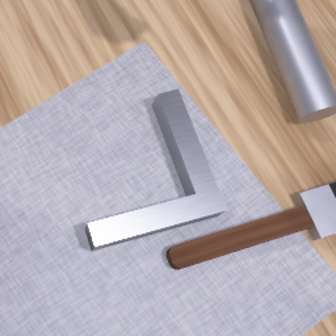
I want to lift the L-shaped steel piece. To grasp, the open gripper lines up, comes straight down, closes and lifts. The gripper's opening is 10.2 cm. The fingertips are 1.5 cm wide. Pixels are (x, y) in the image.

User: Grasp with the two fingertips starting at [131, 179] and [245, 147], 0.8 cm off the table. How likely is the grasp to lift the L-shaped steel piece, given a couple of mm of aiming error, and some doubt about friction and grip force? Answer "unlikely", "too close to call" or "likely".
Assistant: likely
